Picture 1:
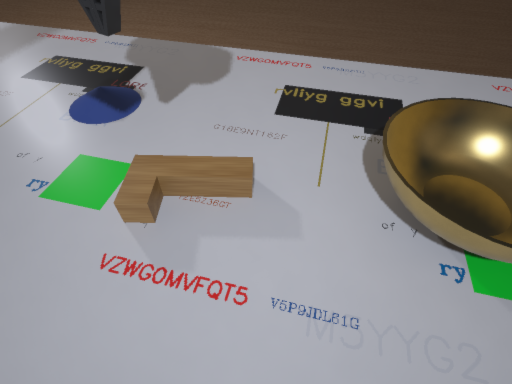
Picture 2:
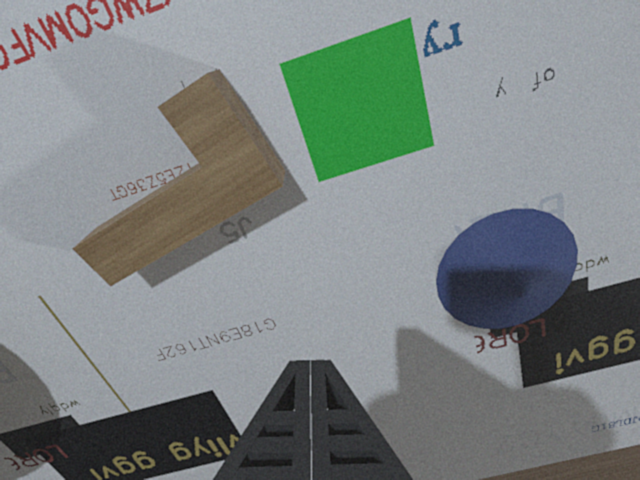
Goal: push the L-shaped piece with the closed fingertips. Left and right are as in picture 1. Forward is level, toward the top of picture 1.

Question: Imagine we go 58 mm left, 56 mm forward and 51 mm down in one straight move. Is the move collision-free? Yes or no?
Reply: Yes
